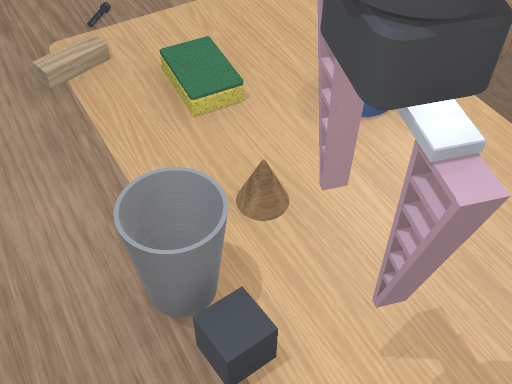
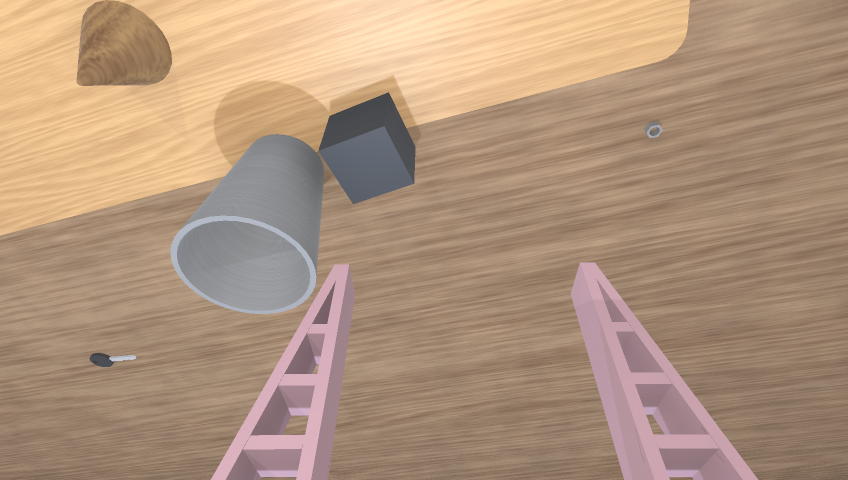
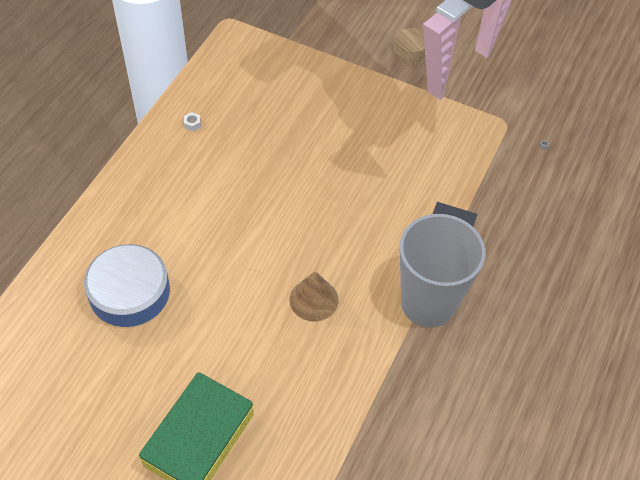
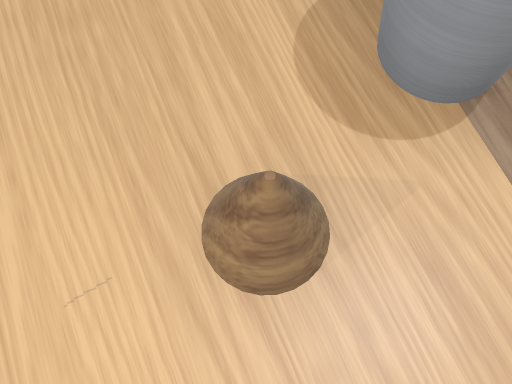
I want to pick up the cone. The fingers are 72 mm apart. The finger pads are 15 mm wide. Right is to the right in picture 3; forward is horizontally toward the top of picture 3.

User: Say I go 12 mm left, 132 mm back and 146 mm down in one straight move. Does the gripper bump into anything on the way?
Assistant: Yes
